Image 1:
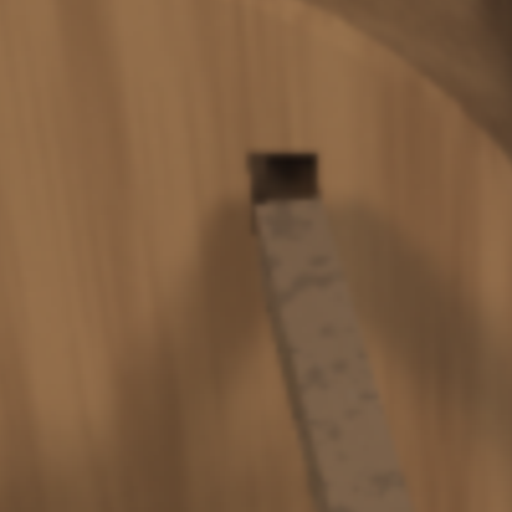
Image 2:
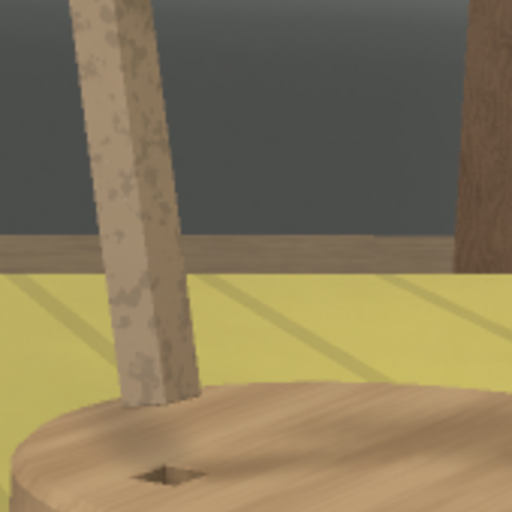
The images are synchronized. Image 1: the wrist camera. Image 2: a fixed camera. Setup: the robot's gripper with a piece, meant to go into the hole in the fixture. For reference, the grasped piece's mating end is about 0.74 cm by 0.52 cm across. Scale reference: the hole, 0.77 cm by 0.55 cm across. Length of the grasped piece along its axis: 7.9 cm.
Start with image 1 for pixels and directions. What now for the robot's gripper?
Tilt the piece's rear end 12° left, pivoting on its tip. Move the piece 0.9 mm left and 0.6 mm to the far side. Then push it straight in.
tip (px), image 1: (290, 240)
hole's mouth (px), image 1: (285, 196)
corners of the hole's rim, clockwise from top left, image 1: (247, 153), (316, 153), (321, 237), (254, 237)
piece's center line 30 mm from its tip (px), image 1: (353, 479)
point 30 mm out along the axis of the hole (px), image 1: (253, 413)
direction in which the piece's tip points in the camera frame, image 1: [-0.20, -0.67, 0.71]
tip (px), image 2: (162, 402)
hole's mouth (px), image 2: (170, 474)
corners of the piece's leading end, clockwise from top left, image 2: (122, 409), (159, 400), (201, 396), (165, 405)
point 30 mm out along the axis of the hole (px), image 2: (182, 189)
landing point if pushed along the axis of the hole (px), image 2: (159, 474)
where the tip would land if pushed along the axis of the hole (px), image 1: (297, 191)

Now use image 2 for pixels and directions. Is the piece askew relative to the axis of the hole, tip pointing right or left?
right

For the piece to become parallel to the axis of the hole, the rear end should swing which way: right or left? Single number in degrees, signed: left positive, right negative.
-10
